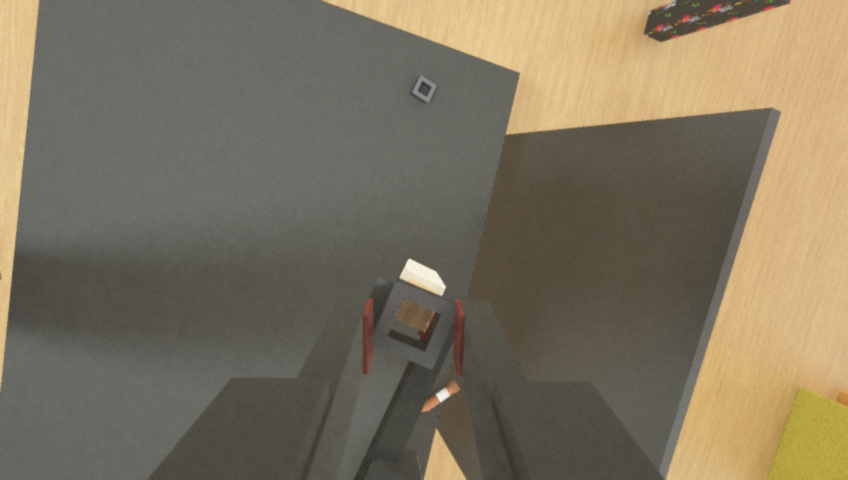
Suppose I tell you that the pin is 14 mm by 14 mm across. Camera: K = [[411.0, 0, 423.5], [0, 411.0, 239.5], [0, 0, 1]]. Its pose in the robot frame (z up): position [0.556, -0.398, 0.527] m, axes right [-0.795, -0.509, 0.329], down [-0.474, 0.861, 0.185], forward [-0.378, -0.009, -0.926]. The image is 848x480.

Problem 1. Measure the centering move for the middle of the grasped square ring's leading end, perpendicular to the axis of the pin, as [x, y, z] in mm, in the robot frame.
[0.5, -3.0, -0.2]
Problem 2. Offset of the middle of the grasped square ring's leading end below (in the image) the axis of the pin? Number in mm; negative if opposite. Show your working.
Leading end at (413, 317), pin at (416, 309)
Gap along the axis ≈ 2.1 mm
Pushed straight on, it lands at (413, 316)
Its miss has a component of 7.3 px toward the bottom of the picture
Scale that way ≈ 2.54 px/mm
Offset = 7.3 / 2.54 = 2.9 mm
Final answer: 2.9
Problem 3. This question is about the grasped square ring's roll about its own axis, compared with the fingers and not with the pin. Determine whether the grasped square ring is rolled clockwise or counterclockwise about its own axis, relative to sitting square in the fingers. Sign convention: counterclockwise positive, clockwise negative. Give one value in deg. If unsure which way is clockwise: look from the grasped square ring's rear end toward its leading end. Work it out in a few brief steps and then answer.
Across its leading end, its midline runs from (385, 305) to (442, 330)
Square in the fingers, that would run from (382, 317) to (445, 318)
So it's rolled about 22° clockwise
Final answer: -22
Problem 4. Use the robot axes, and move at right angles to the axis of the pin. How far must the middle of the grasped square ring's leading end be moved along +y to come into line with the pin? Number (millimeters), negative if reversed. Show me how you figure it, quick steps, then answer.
Move right ≈ 1.0 mm, along [-0.80, -0.51, 0.31]
Move toward the bottom of the picture ≈ -2.9 mm, along [-0.47, 0.86, 0.18]
y: 1.0 × -0.51 + -2.9 × 0.86 = -3.0 mm
Final answer: -3.0
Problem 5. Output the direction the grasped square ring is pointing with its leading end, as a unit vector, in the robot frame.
[-0.36, 0.02, -0.93]
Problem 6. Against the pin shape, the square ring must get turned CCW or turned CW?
CW
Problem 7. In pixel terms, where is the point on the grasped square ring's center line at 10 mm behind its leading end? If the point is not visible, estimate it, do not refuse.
(414, 322)
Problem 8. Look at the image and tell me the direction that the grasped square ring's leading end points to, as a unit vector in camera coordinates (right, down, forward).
[-0.04, 0.01, 1.00]
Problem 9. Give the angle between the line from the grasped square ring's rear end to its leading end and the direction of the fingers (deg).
13°
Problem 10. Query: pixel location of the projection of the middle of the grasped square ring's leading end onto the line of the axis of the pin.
(416, 310)
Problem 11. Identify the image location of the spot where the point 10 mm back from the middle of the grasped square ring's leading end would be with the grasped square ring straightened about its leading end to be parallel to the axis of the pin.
(413, 323)
